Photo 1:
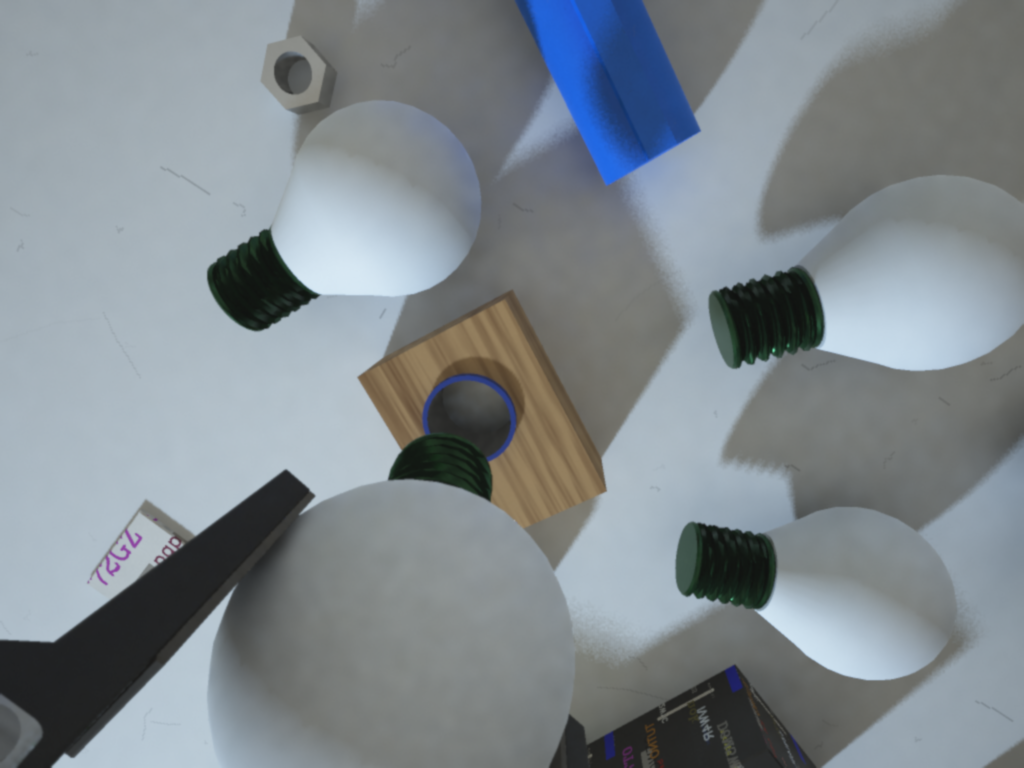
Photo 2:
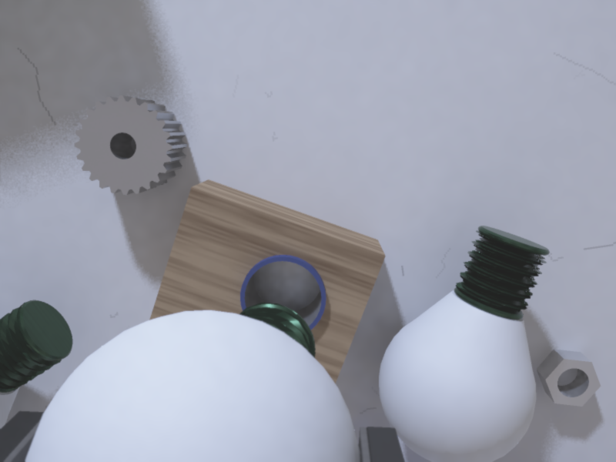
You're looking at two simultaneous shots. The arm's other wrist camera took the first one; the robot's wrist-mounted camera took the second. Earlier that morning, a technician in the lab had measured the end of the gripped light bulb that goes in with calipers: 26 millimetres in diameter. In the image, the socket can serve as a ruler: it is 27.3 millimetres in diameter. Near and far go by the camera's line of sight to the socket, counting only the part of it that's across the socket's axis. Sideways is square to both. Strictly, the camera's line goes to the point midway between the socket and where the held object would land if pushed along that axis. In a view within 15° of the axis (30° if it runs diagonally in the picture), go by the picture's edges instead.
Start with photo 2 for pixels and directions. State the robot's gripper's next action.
Tilt the gripped light bulb's back end 7° right, pivoting on its leading end. Then push it straight in.
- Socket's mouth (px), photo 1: (468, 421)
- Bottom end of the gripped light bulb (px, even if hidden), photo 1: (442, 476)
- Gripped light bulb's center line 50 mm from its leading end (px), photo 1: (410, 615)
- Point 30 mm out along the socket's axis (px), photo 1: (452, 456)
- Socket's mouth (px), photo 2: (282, 298)
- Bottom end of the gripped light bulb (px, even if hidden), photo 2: (271, 345)
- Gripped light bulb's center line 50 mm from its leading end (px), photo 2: (215, 444)
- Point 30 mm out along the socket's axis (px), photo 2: (275, 329)
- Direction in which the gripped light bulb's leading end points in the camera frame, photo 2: [0.14, -0.17, 0.97]
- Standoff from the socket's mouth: 43 mm
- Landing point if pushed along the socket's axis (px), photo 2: (282, 298)
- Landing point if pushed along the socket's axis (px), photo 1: (468, 421)
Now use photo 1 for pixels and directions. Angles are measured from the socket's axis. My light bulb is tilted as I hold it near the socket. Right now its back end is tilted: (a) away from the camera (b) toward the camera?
a
